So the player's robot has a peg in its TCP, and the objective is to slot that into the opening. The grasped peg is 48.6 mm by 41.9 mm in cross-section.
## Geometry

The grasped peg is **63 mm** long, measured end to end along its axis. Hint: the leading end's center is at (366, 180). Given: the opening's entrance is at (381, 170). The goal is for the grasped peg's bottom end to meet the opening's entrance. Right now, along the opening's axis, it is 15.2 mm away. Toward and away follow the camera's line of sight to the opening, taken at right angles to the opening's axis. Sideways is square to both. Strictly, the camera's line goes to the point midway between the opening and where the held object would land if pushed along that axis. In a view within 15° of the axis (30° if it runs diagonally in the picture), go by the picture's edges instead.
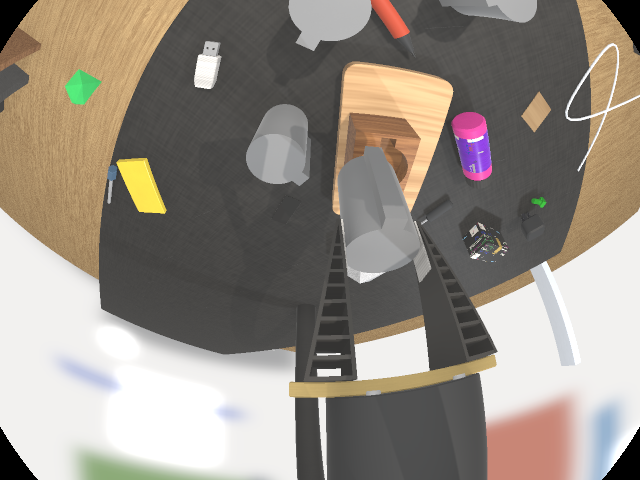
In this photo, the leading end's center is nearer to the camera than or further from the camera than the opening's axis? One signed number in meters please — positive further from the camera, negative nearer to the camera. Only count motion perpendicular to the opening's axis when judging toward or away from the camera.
-0.0067

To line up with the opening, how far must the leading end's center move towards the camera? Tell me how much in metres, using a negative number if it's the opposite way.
-0.0067

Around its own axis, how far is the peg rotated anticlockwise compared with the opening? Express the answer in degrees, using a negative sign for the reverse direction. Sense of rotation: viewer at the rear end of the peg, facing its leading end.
0

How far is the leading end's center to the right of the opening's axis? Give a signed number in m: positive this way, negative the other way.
-0.0132

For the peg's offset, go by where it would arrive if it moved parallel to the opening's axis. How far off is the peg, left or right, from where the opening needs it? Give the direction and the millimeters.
13.2 mm left

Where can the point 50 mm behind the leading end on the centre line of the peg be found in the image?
(378, 235)

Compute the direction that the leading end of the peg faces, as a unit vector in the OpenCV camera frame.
[0.00, -0.79, 0.61]

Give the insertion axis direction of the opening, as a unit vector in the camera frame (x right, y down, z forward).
[-0.01, -0.79, 0.62]

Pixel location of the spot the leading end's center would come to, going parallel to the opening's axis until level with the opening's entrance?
(363, 168)

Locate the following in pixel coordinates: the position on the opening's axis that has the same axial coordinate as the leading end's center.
(386, 181)
